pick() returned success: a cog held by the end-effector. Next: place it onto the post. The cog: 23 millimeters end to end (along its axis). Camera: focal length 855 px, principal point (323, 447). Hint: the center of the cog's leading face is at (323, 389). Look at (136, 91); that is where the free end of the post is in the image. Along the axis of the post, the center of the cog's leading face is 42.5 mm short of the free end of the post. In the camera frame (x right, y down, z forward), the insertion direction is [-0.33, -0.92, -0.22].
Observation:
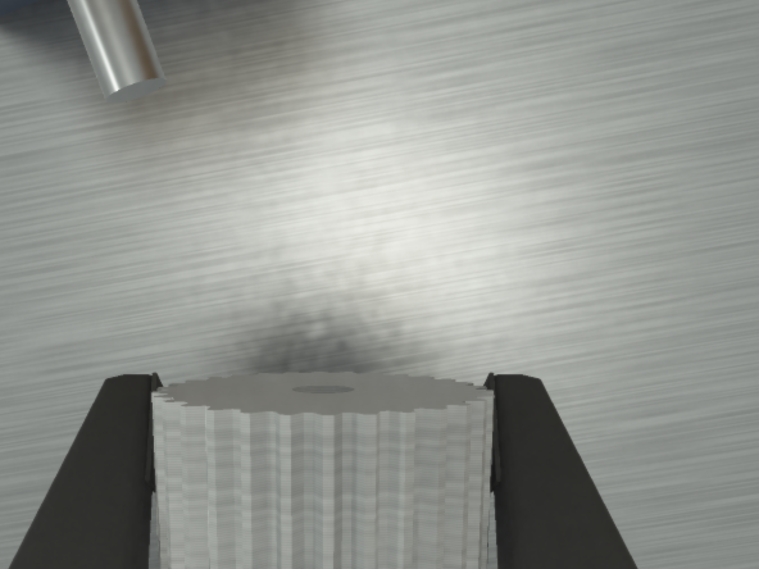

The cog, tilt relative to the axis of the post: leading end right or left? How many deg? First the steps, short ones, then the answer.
Leading end at (323, 389)
20 mm back along its center line: (323, 534)
If it were straight, that would be at (371, 525)
The difference has a component of 48.5 px left
At about 7.31 px/mm, that's 48.5 / 7.31 = 6.6 mm
Its rear end leans asin(6.6 / 20) = 19° that way, so its leading end points right
So: right, 19°

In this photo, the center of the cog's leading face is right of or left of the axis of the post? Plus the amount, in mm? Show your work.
Leading end at (323, 389), post at (136, 91)
Gap along the axis ≈ 42.5 mm
Pushed straight on, it lands at (207, 62)
Its miss has a component of 76.7 px right
Scale that way ≈ 8.19 px/mm
Offset = 76.7 / 8.19 = 9.4 mm
So: right, 9.4 mm
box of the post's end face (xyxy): [105, 78, 166, 103]
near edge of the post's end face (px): (132, 84)
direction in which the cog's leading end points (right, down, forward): [0.00, -0.98, -0.19]
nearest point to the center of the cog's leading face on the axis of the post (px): (256, 411)
